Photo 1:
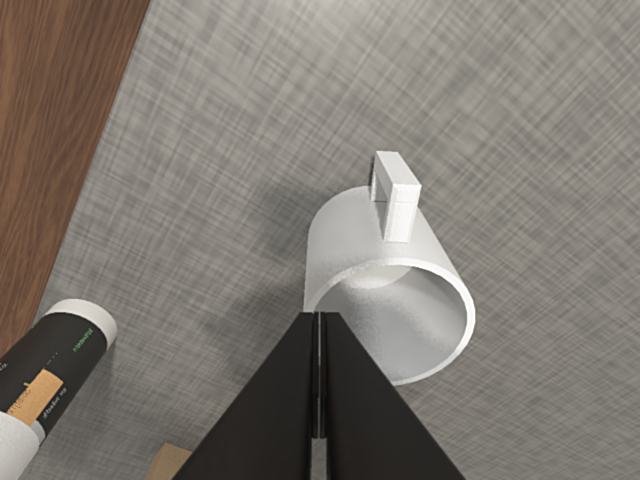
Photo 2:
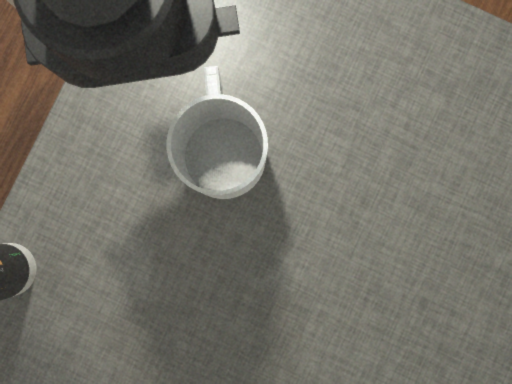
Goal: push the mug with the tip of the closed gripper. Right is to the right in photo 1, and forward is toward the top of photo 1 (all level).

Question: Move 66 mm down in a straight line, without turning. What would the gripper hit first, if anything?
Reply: Nothing
